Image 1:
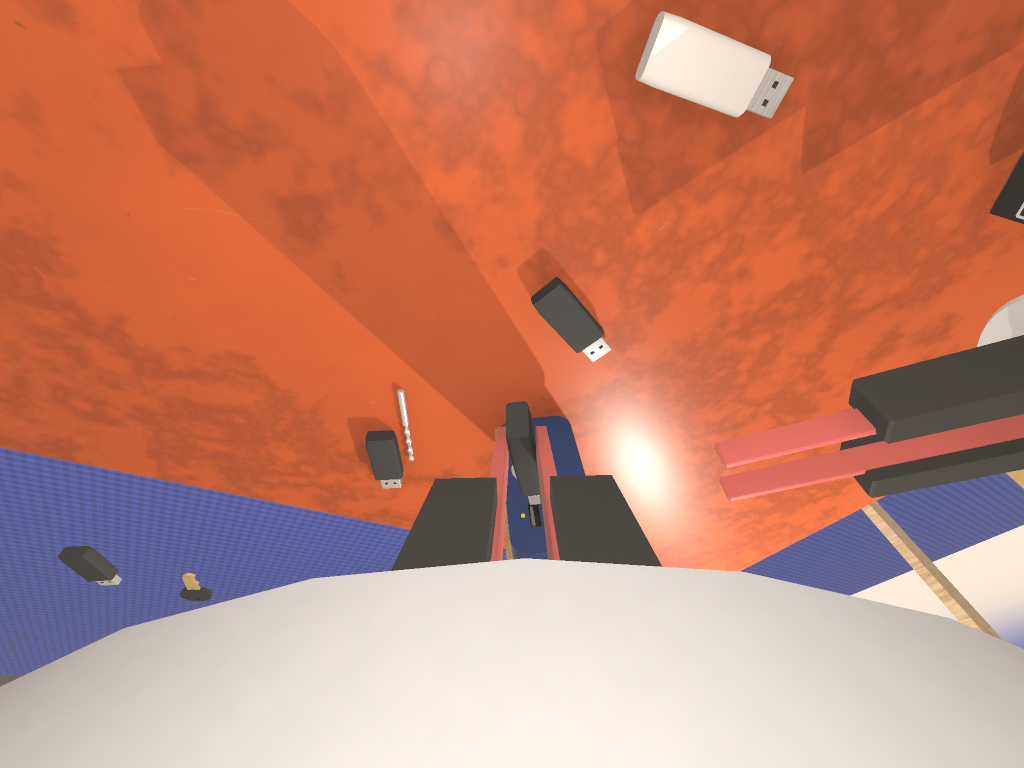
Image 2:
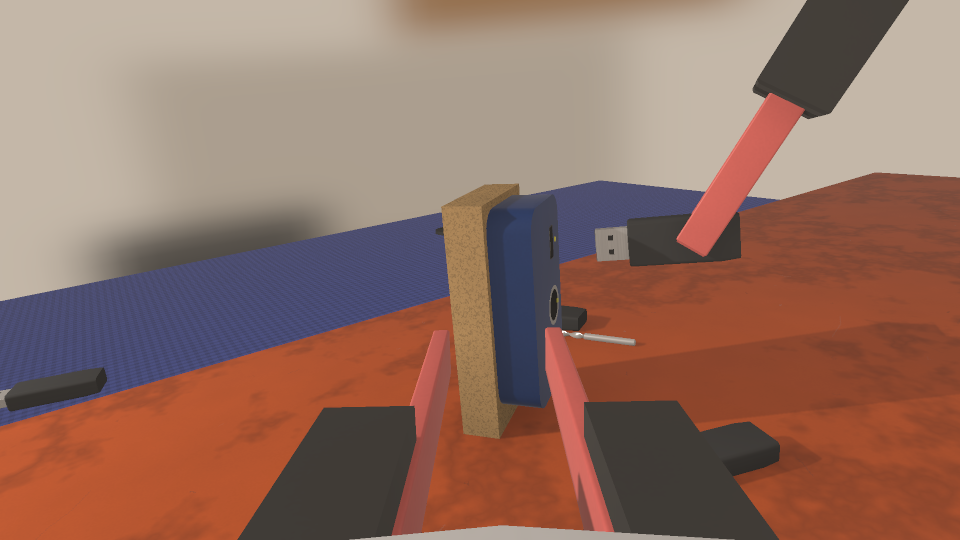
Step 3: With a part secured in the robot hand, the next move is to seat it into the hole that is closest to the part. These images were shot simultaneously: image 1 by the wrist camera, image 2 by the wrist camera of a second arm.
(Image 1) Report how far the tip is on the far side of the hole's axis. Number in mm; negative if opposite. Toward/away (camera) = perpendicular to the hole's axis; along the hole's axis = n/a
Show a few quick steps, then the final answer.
Image 1: tip at [534, 491], hole at [534, 514]
Image 2: tip at [596, 245], hole at [551, 242]
Let g be the gap along the axis, d the offset away from image 1's camera, and s the offset to the right in image 1
s ≈ 0.7 mm
In image 1 it looks 9.3 mm out along the axis: 0.5 g + 0.87 d = 9.3
In image 2 it looks 16.8 mm out along the axis: 0.97 g + 0.04 d - 0.23 s = 16.8
Solving: g = 17.5 mm, d = 0.7 mm
Final answer: 0.7
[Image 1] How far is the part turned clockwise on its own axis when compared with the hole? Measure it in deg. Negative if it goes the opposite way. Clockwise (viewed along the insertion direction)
6
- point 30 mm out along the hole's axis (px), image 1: [531, 475]
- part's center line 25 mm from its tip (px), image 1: [526, 459]
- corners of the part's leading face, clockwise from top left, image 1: [528, 479], [539, 478], [540, 504], [530, 505]
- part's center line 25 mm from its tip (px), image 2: [665, 240]
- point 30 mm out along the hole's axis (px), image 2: [630, 243]
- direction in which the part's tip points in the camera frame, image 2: [-0.96, 0.06, 0.27]
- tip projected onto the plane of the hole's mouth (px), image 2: [550, 244]
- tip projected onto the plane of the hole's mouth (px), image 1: [535, 513]
